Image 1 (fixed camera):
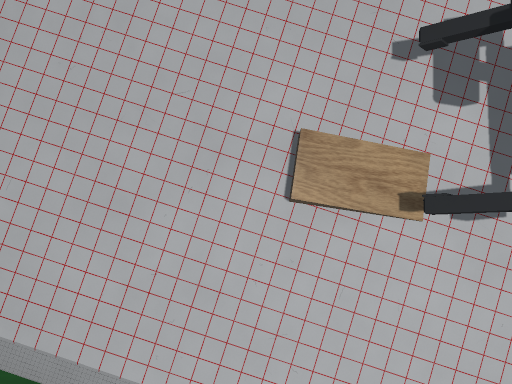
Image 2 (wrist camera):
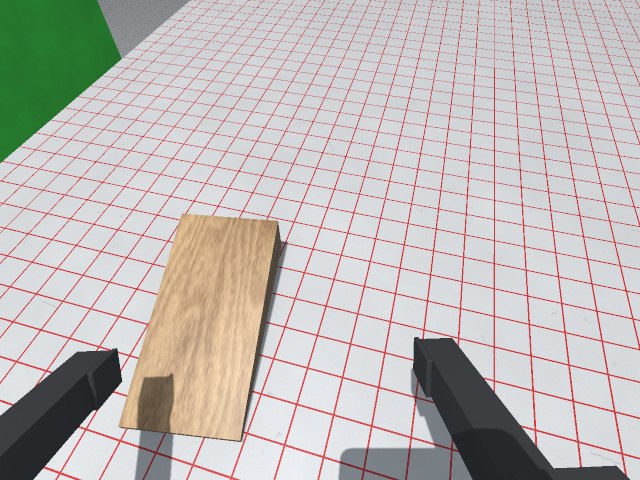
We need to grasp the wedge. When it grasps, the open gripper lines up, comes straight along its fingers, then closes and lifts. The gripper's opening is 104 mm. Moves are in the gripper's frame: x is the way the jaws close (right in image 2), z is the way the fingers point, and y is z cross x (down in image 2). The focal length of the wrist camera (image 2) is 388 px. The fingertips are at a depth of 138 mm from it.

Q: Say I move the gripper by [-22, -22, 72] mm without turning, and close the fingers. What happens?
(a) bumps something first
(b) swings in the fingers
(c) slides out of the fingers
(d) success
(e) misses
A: d
